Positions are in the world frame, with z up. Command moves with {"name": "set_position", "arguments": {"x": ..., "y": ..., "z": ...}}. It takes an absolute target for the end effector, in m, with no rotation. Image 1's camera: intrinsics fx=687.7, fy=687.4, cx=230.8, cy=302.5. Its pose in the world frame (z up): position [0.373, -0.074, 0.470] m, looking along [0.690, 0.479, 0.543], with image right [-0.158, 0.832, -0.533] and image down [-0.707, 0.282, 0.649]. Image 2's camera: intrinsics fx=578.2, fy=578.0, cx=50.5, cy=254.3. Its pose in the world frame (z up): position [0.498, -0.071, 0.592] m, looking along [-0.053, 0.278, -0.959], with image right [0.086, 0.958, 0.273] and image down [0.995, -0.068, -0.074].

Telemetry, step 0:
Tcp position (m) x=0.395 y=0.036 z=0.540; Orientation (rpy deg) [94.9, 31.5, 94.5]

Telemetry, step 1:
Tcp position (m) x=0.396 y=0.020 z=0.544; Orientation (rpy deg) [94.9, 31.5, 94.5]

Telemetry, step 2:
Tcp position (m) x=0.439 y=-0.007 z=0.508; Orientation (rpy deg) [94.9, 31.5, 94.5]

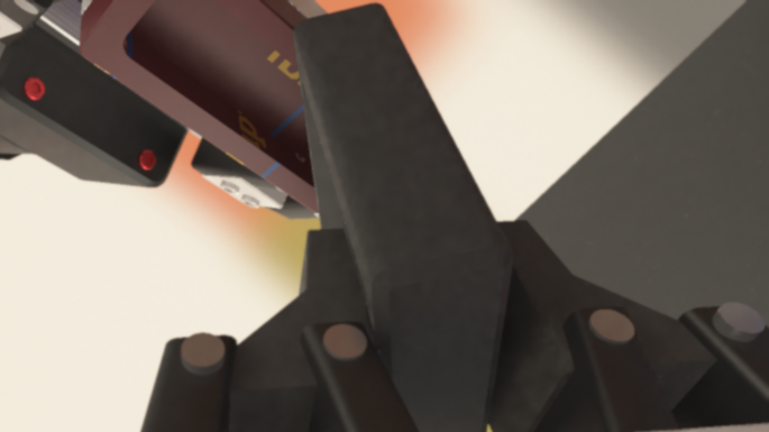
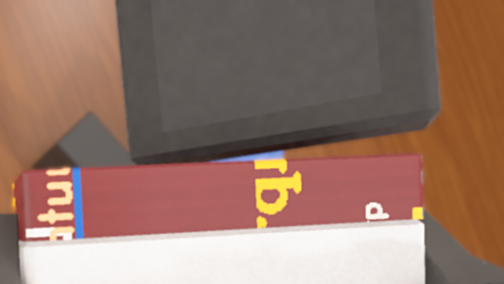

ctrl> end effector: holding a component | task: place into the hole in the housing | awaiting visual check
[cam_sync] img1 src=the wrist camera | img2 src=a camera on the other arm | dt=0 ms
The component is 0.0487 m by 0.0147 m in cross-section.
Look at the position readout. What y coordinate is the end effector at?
-0.007
